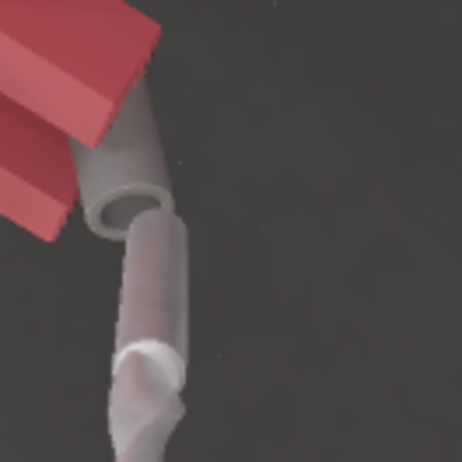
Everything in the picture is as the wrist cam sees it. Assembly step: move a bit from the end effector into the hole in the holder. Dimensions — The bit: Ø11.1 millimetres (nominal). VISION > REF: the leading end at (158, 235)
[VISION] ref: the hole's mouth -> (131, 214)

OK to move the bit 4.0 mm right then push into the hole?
Not yet. That move goes the wrong way. Tilt the bit's rear end 7 degrees right and 34 degrees farther from the camera, pivoting on its leading end. Move the bit 4.0 mm left. Then slide it straight in.
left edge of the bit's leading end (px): (134, 239)
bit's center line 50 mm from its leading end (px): (149, 377)
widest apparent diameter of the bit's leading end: 48 px
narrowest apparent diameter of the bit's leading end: 45 px
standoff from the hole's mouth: 5.8 mm
